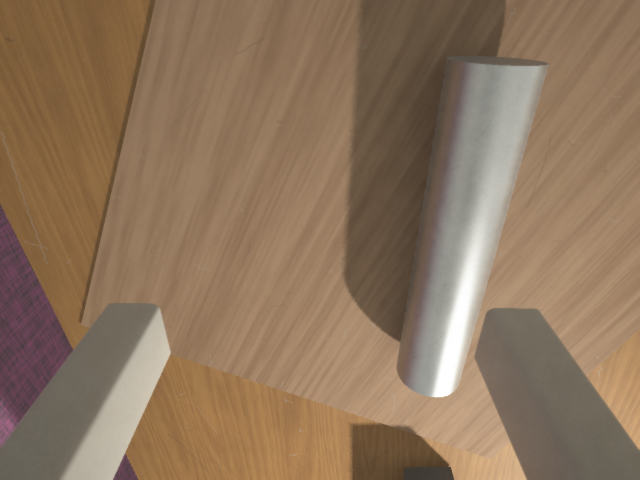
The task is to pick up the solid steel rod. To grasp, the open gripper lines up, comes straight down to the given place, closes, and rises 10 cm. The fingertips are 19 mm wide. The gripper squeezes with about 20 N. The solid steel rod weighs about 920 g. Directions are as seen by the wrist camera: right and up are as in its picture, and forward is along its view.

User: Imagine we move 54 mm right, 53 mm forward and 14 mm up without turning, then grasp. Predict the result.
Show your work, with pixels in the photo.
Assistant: Open fingertips: (351, 263) and (559, 265)
Their height above the table: 27 mm
Way in: clear.
The fingers overlap it by 5 mm from their tips.
They meet a corner or a slope.
That's too steep for friction to hold.
Answer: It slips out of the fingers as they lift.

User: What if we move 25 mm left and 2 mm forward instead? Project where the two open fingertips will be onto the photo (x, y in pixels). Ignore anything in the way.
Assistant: (81, 326) and (385, 330)

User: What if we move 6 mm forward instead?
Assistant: (174, 323) and (470, 327)

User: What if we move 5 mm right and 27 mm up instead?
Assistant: (185, 228) and (496, 232)
